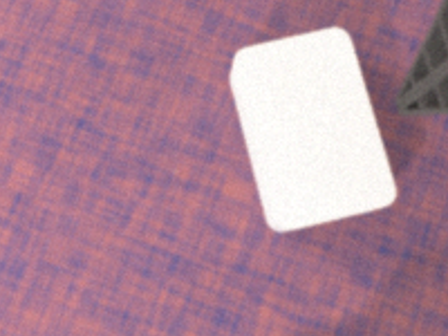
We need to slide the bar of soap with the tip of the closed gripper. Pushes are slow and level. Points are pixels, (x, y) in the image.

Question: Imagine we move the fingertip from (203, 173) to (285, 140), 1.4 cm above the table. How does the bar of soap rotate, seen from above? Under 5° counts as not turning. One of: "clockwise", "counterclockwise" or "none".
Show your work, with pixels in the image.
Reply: In the image, it goes mostly right.
The center of mass is at (307, 131).
The push's line passes through the center of mass.
Pushing right, through the center of mass, slides it with almost no turn.
Answer: none
